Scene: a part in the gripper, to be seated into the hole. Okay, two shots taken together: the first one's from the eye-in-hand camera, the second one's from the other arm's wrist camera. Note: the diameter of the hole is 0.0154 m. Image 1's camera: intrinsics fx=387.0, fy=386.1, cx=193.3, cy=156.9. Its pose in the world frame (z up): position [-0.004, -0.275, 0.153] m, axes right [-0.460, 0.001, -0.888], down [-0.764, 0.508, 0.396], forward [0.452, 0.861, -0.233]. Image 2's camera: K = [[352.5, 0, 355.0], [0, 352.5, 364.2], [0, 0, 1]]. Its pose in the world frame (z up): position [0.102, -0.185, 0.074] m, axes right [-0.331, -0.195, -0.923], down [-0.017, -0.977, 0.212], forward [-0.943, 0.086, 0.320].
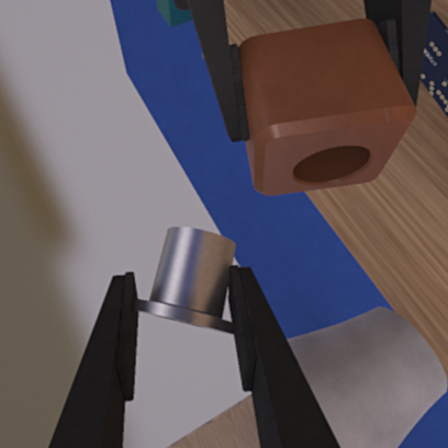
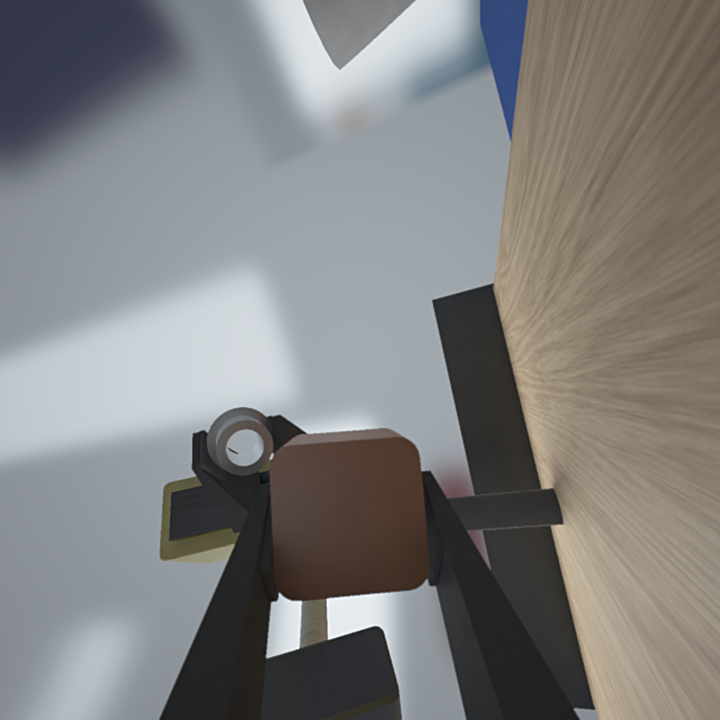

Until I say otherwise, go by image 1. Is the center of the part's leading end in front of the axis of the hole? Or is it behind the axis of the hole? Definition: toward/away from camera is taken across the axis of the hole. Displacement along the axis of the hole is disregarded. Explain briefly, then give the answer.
Image 1: leading end at (201, 238), hole at (331, 167)
Image 2: leading end at (245, 447), hole at (351, 477)
Let g be the gap along the axis, d the offset away from image 1's camera, and s the offset to the right in image 1
s ≈ -29.5 mm
In image 1 it looks 7.4 mm out along the axis: 0.9 g + 0.42 d + 0.08 s = 7.4
In image 2 it looks 11.9 mm out along the axis: 0.21 g + 0.96 d - 0.17 s = 11.9
Solving: g = 8.3 mm, d = 5.3 mm
Answer: Behind

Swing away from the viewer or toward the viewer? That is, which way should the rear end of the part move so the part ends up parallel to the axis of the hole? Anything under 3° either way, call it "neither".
neither

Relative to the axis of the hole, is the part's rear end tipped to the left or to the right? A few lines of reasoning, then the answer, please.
Leading end at (201, 238)
10 mm back along its center line: (190, 285)
If it were straight, that would be at (206, 285)
The difference has a component of 15.7 px to the left
At about 4.77 px/mm, that's 15.7 / 4.77 = 3.3 mm
Its rear end leans asin(3.3 / 10) = 19° that way, so its leading end points to the right
Answer: Left

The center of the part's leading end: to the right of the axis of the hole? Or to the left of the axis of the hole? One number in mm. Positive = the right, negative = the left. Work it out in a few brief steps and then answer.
Leading end at (201, 238), hole at (331, 167)
Gap along the axis ≈ 8.4 mm
Pushed straight in, it lands at (197, 202)
Its miss has a component of 138.0 px to the left
Scale that way ≈ 4.67 px/mm
Offset = 138.0 / 4.67 = 29.6 mm
Answer: -29.6
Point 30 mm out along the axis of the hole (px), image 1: (381, 324)
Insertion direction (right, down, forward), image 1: [-0.09, -0.86, 0.51]
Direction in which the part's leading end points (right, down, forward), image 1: [0.22, -0.89, 0.40]
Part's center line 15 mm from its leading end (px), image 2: (241, 439)
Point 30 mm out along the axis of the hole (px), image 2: (349, 458)
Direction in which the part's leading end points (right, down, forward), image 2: [0.36, -0.05, -0.93]
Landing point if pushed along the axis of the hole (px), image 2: (236, 452)

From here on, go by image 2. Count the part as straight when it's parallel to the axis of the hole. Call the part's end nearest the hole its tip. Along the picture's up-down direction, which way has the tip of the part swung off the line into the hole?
Downward

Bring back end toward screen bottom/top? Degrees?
Toward screen bottom, 2°
